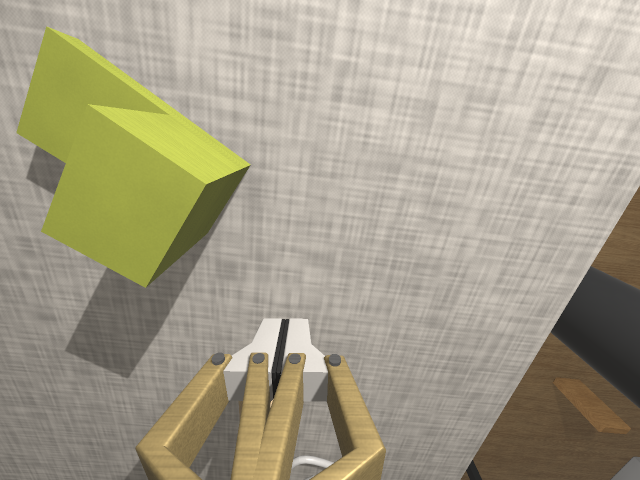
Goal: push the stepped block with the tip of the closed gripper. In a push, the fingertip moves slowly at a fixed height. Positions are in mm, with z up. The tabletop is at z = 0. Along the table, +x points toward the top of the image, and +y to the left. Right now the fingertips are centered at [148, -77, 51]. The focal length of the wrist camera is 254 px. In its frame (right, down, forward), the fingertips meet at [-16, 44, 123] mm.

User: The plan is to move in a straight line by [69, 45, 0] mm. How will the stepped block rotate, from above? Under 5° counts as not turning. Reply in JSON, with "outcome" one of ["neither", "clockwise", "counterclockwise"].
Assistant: {"outcome": "counterclockwise"}

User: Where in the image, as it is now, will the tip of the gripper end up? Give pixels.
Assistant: [159, 188]
